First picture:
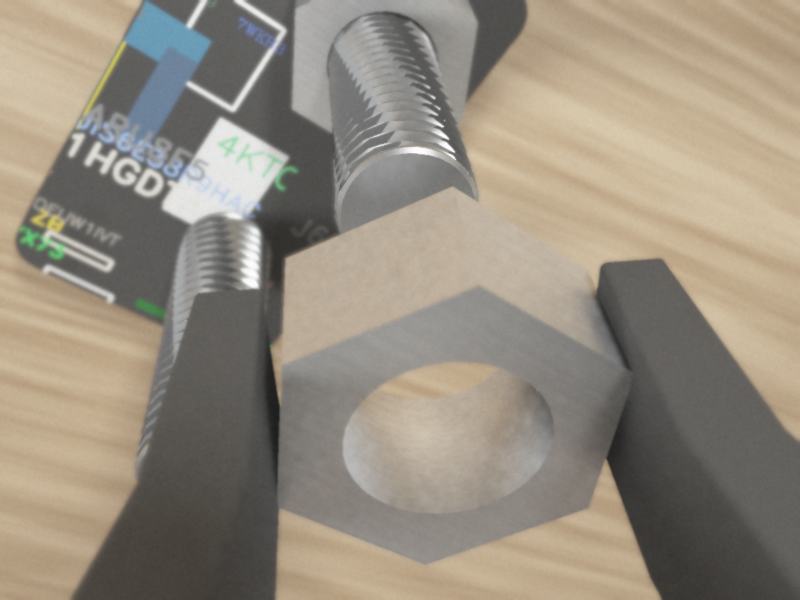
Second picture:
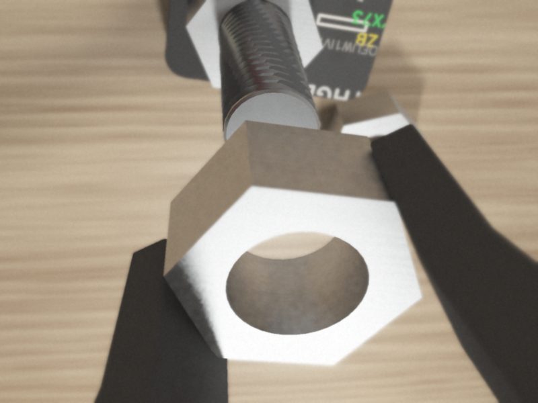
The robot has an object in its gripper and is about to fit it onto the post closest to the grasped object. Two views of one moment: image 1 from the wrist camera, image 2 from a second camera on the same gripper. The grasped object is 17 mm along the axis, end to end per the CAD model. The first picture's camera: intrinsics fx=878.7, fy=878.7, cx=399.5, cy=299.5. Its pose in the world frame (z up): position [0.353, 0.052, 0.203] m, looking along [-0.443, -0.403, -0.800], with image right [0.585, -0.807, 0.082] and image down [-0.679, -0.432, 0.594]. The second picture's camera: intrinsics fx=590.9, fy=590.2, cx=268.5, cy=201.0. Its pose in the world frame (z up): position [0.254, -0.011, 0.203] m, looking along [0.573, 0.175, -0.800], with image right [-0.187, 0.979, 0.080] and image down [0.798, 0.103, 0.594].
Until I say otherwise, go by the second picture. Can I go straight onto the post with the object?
Yes. It's lined up and straight, so guide it straight on.
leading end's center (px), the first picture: (429, 332)
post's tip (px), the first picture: (408, 214)
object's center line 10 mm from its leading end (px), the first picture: (440, 393)
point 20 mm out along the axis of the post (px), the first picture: (424, 303)
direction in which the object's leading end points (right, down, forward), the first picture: [-0.08, -0.59, 0.80]
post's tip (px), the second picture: (272, 134)
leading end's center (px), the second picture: (285, 212)
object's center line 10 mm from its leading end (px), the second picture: (292, 253)
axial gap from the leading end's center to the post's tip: 25 mm
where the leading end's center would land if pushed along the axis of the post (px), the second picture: (272, 134)
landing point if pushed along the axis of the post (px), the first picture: (408, 214)
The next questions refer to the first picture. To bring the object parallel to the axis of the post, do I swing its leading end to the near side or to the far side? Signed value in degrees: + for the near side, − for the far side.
0
